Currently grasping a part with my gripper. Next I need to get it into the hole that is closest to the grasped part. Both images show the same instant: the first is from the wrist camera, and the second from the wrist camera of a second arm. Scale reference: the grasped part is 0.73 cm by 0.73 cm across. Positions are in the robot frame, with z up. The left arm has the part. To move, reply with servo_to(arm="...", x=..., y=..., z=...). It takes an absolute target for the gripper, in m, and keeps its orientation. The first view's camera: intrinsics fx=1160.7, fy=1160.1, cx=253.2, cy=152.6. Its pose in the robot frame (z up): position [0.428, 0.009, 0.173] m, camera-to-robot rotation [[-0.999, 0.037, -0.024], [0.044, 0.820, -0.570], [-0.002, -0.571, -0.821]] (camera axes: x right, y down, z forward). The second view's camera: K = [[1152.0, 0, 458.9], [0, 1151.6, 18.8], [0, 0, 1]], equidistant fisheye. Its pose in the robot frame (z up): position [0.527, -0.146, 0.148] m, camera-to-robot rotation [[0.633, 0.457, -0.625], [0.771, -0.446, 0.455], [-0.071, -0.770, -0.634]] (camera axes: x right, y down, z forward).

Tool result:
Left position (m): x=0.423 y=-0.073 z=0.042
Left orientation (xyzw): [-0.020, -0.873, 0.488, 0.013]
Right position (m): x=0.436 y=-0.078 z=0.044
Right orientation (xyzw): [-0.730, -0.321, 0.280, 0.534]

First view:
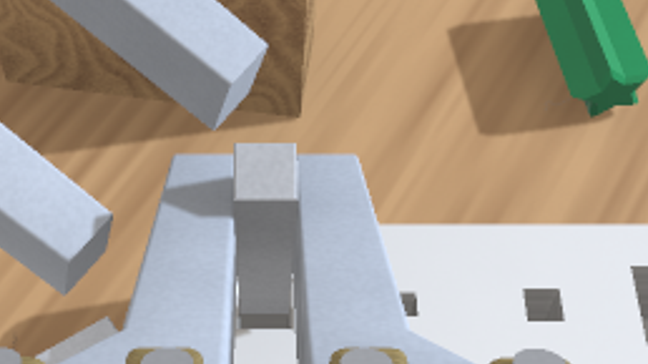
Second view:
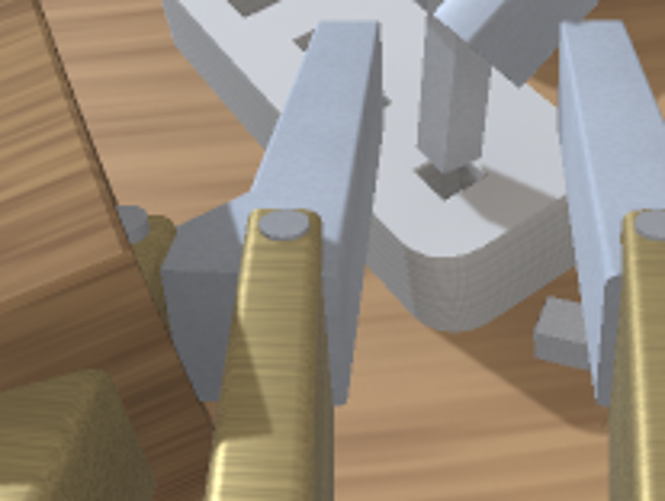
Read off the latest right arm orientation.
[-0.730, -0.321, 0.280, 0.534]
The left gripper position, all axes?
x=0.423 y=-0.073 z=0.042
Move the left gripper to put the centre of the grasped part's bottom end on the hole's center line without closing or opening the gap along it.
servo_to(arm="left", x=0.423, y=-0.073, z=0.042)
